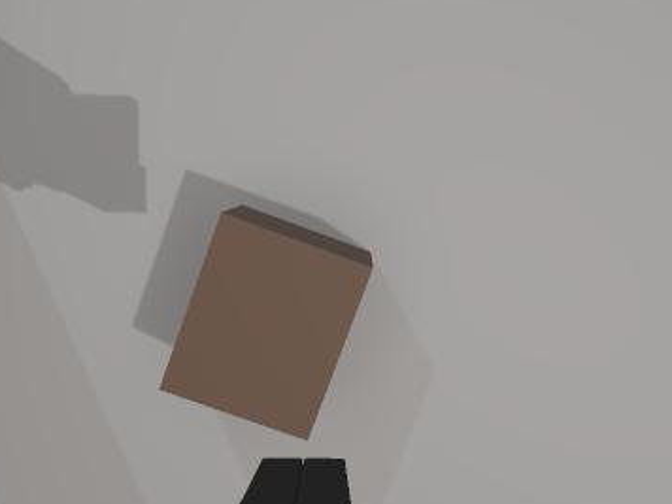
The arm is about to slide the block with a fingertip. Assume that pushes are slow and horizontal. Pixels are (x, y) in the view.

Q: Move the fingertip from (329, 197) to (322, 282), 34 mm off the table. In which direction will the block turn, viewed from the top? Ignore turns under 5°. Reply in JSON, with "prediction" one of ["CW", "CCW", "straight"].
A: {"prediction": "CW"}
